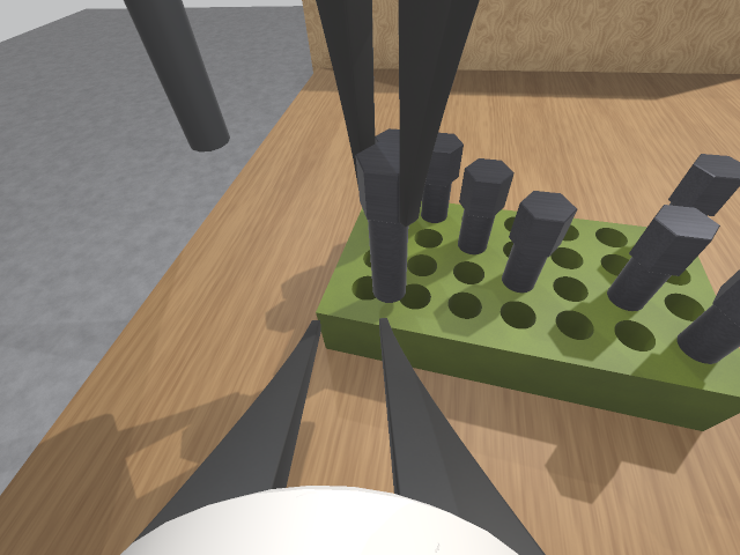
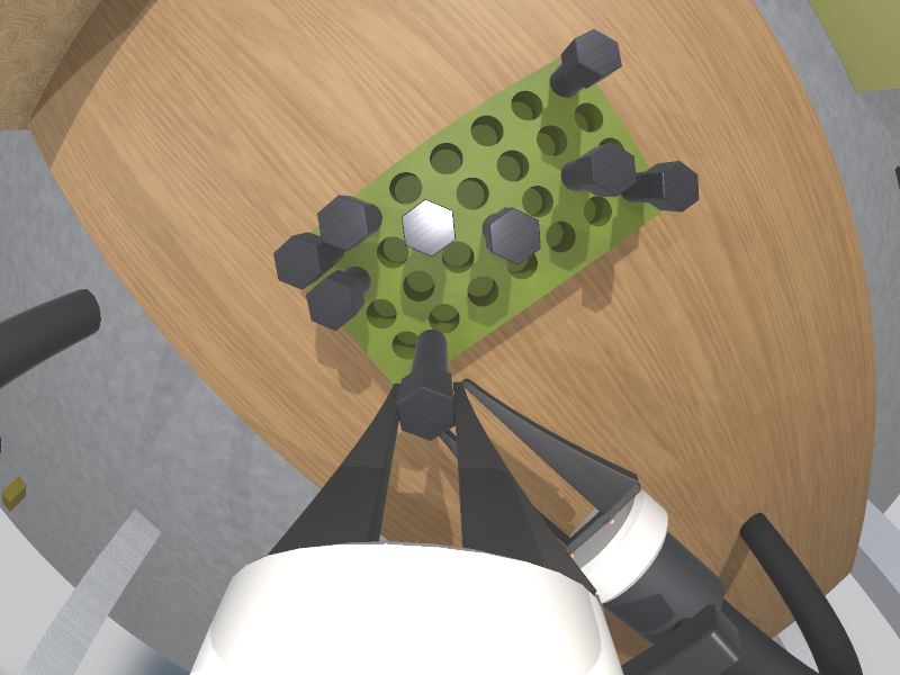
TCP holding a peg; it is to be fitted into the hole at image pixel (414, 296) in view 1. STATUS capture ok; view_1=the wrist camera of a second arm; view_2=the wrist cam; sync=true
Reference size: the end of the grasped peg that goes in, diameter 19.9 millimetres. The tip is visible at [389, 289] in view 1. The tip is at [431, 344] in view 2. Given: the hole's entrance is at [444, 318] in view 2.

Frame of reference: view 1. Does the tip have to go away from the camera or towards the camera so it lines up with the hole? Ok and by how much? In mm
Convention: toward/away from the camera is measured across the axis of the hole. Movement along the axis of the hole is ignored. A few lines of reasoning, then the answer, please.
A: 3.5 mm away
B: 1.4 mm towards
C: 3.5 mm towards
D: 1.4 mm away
View 1: tip at [389, 289], hole at [414, 296]
View 2: tip at [431, 344], hole at [444, 318]
Let g be the gap along the axis, d the offset away from view 1's camera, and s the offset to the right in view 1
s ≈ -15.7 mm
In view 1 it looks 2.7 mm out along the axis: 0.62 g + 0.79 d + 0.04 s = 2.7
In view 2 it looks 16.0 mm out along the axis: 0.29 g - 0.66 d - 0.69 s = 16.0
Solving: g = 9.8 mm, d = -3.5 mm
Answer: A
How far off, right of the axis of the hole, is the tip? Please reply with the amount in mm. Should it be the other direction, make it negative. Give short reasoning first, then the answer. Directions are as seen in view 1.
Tip at [389, 289], hole at [414, 296]
Gap along the axis ≈ 10.0 mm
Pushed straight in, it lands at [389, 299]
Its miss has a component of 25.1 px left
Scale that way ≈ 1.61 px/mm
Offset = 25.1 / 1.61 = 15.6 mm
Answer: -15.6
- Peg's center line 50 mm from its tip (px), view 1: [388, 226]
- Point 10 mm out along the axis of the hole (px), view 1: [415, 286]
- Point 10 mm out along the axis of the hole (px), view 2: [444, 323]
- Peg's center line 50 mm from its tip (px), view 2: [429, 377]
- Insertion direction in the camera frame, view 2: [-0.02, -0.33, 0.94]
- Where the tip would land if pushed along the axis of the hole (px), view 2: [431, 339]
